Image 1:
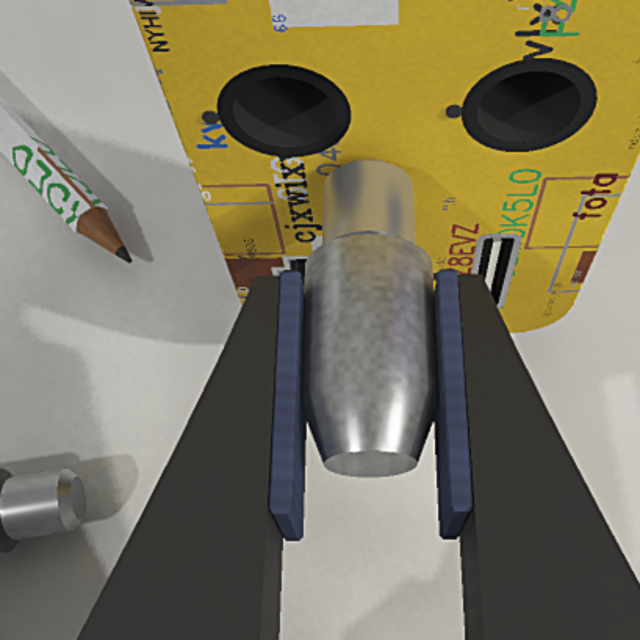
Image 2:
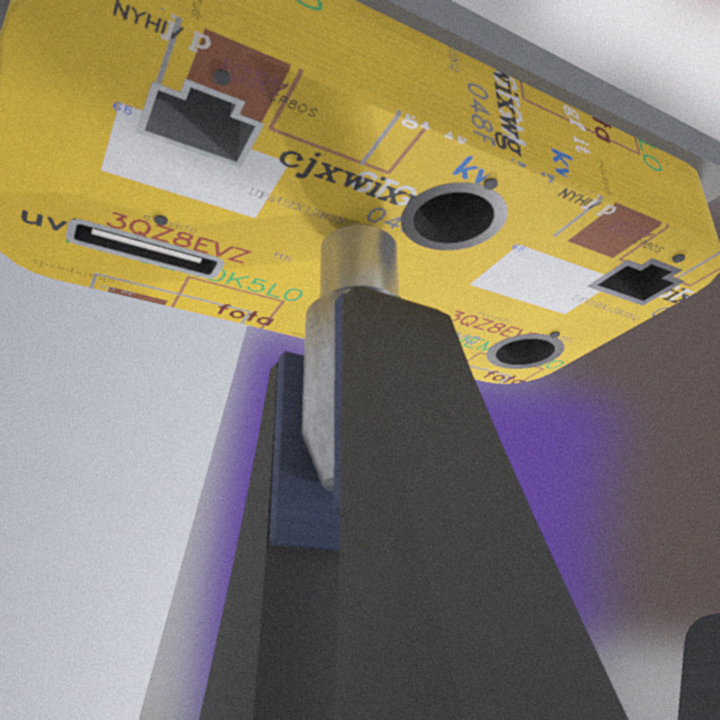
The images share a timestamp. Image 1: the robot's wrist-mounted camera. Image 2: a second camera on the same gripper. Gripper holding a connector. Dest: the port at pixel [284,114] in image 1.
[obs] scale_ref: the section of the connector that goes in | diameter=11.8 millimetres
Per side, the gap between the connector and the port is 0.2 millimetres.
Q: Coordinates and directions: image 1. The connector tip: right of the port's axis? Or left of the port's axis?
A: right

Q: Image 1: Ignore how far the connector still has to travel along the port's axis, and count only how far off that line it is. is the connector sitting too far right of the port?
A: yes

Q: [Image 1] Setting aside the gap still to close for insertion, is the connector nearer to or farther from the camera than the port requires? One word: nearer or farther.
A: farther

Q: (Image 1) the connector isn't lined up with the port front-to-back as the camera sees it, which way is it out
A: back, away from the camera

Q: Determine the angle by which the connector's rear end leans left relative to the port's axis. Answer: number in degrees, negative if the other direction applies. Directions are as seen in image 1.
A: 0
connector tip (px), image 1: (368, 178)
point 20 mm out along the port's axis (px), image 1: (277, 256)
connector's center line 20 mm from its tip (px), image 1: (369, 312)
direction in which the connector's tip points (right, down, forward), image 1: [-0.01, -0.89, 0.45]
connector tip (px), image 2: (358, 239)
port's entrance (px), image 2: (453, 218)
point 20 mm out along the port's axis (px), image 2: (464, 334)
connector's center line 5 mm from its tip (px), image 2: (359, 266)
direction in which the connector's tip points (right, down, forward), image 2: [-0.01, -0.89, 0.45]
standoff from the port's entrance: 1 mm
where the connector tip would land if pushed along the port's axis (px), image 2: (358, 233)
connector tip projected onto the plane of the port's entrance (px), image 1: (368, 170)
